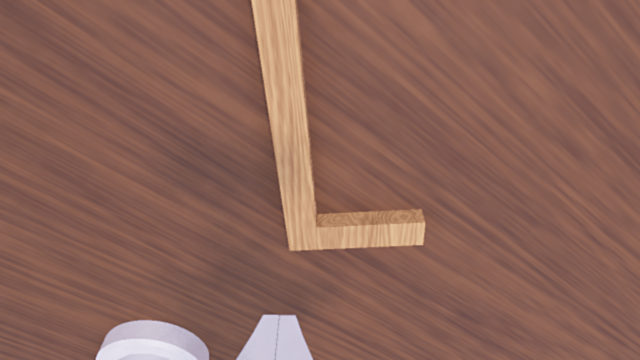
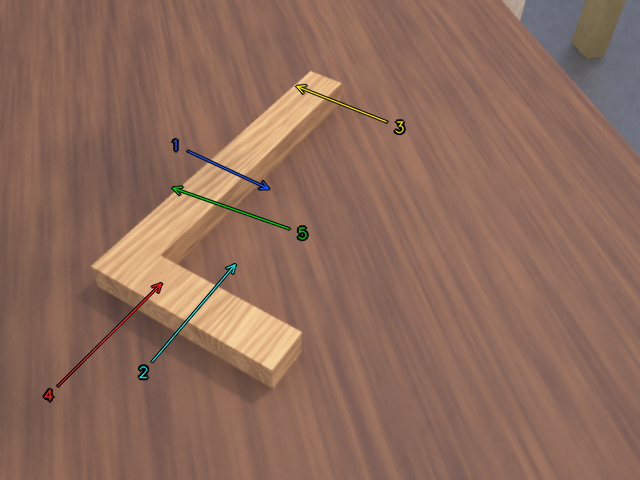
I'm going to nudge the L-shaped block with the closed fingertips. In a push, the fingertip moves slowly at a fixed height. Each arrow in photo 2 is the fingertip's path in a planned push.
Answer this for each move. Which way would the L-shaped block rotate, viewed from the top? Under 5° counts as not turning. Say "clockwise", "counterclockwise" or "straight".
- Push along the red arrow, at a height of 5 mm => straight
